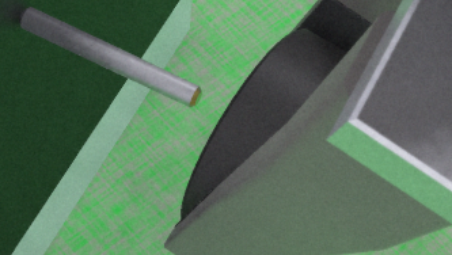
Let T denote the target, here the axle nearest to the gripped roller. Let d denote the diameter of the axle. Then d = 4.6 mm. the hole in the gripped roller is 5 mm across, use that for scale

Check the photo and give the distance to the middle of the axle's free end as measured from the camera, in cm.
21.9 cm

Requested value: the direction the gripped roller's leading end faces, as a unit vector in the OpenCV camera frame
[-0.82, -0.52, 0.23]

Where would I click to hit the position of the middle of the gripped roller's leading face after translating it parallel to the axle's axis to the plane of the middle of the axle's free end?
x=197, y=107

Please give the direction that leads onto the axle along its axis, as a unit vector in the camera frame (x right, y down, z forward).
[-0.88, -0.43, 0.18]

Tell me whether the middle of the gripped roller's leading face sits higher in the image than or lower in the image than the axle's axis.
lower

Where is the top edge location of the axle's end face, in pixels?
x=201, y=91

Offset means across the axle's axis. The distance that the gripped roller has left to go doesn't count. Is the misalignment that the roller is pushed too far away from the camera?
Yes

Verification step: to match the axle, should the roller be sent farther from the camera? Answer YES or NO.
NO

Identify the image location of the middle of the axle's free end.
x=198, y=98

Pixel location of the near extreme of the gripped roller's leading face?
x=219, y=117

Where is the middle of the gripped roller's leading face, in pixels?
x=244, y=129

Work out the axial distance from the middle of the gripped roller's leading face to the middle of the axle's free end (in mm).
10

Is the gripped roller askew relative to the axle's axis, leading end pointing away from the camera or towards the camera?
away

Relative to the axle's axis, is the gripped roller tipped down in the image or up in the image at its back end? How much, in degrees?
5.7° down

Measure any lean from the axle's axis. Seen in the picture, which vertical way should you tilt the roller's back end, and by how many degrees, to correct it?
Up, 5.7°
